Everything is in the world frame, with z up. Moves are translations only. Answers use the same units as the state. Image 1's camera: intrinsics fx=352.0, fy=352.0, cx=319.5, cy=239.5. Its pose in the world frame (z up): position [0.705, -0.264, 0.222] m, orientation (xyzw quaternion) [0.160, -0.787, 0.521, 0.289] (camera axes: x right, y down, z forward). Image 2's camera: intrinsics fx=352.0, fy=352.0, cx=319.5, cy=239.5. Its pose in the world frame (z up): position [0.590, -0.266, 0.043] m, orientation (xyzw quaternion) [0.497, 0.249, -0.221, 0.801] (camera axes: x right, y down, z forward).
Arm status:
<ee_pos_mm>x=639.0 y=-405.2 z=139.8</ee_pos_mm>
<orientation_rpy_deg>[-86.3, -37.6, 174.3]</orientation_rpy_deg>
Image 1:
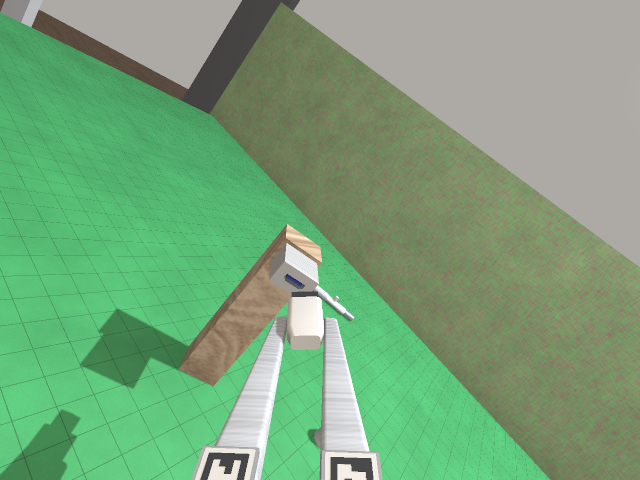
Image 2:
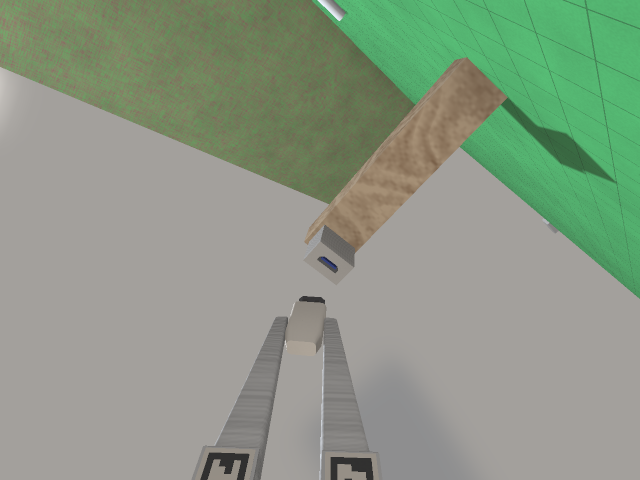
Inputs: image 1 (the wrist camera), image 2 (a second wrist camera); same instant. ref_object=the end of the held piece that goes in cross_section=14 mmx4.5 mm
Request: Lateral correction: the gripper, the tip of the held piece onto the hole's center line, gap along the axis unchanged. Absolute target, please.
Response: x=639.1 y=-405.2 z=129.5
